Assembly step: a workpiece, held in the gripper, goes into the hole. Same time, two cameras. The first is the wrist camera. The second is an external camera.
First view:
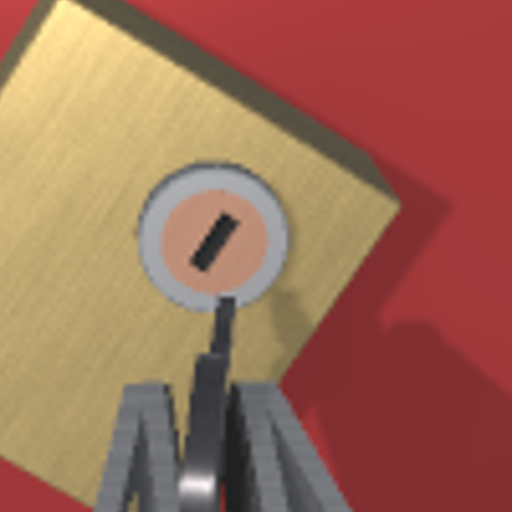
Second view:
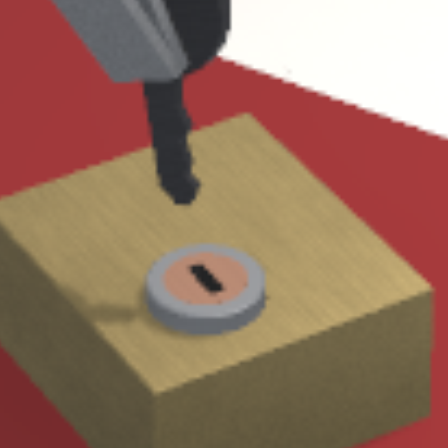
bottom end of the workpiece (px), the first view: (226, 304)
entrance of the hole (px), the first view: (214, 242)
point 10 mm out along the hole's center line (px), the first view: (221, 267)
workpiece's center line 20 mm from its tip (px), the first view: (213, 406)
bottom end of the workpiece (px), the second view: (185, 202)
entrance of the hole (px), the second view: (205, 278)
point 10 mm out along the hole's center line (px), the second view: (205, 226)
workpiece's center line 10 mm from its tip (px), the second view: (175, 142)
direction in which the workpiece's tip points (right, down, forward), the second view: [0.16, 0.92, 0.35]
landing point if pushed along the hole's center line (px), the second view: (186, 274)
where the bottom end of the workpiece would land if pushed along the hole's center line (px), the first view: (216, 267)
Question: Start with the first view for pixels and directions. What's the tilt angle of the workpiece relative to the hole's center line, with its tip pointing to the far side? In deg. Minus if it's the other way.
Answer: -10.7
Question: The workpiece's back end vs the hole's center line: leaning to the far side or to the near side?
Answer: far side
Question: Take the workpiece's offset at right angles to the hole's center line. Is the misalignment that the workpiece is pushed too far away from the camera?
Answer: Yes
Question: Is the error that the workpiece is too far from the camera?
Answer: Yes
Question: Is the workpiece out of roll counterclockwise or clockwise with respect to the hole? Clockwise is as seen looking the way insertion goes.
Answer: counterclockwise
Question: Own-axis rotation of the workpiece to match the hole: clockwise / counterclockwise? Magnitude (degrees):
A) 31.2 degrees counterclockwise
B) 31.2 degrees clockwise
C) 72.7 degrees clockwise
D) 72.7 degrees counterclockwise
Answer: B
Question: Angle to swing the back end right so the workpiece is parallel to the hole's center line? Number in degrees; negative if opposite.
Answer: +11.8
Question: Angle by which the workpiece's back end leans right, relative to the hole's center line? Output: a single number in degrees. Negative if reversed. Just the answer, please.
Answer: -11.8
